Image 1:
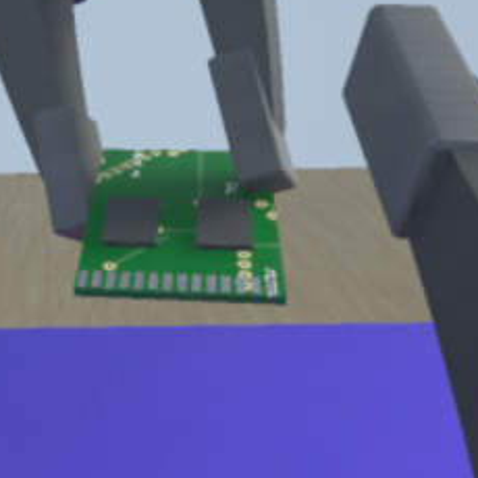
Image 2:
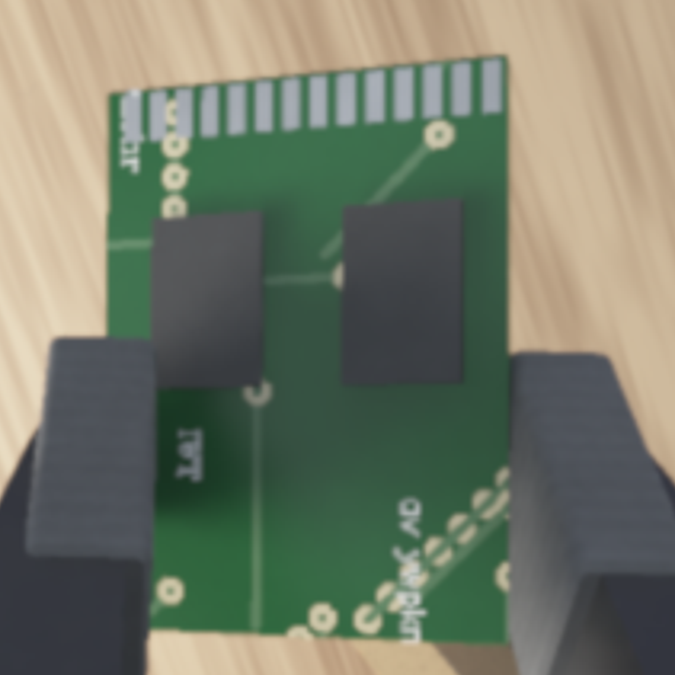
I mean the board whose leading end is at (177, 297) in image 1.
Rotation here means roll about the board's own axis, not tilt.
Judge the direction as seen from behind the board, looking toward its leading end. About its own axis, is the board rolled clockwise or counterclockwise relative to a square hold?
counterclockwise
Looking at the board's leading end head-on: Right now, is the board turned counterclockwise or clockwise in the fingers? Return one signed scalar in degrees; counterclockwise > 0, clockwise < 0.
-20
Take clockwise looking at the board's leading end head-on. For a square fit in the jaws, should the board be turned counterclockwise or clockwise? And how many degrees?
counterclockwise, 20°
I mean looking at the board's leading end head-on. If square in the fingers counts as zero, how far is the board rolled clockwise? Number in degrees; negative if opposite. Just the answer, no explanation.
20
